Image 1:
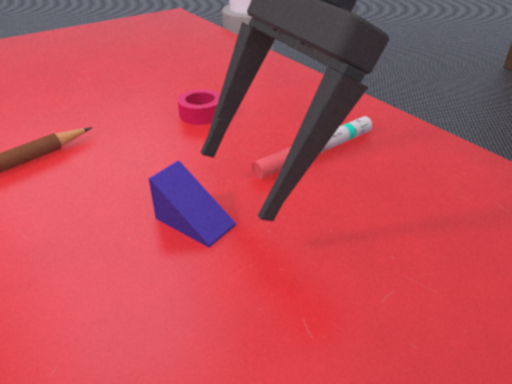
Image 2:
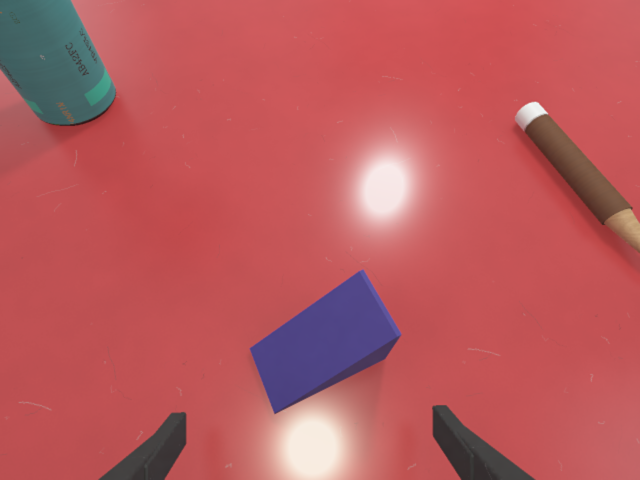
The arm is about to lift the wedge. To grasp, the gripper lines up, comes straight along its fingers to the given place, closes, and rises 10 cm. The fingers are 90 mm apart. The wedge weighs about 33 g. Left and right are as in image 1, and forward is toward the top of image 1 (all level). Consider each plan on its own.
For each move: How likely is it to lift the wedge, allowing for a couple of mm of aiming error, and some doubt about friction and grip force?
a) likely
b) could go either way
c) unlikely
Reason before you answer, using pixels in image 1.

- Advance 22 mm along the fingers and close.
Open fingertips: (198, 179) and (249, 242)
Their height above the table: 8 mm
Way in: clear.
The fingers overlap it by 3 mm from their tips.
They meet a corner or a slope.
That's too steep for friction to hold.
Answer: c

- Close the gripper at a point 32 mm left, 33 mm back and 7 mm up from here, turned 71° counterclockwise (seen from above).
Open fingertips: (117, 211) and (248, 196)
Their height above the table: 34 mm
Way in: clear.
Between the pads: nothing. They close 13 mm to the side of it.
Answer: c

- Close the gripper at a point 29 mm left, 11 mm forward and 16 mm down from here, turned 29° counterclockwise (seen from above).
Open fingertips: (155, 176) and (246, 210)
Their height above the table: 11 mm
Way in: clear.
The fingers overlap it by 1 mm from their tips.
They only catch its edge, so the first finger pushes it aside.
Answer: c

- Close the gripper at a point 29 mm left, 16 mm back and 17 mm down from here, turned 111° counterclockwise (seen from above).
Open fingertips: (148, 246) and (234, 187)
Their height above the table: 10 mm
Way in: clear.
The fingers overlap it by 28 mm from their tips.
Width at the pads: 30 mm
Once gripped, the pads press on it head-on.
Weight: about 33 g
Center of mass: (186, 204)
The pads can hold that.
Answer: a

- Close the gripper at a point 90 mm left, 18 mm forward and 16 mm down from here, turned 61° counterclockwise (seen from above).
Open fingertips: (69, 188) and (180, 187)
Their height above the table: 11 mm
Way in: a finger hits the wedge at (180, 180).
Answer: c
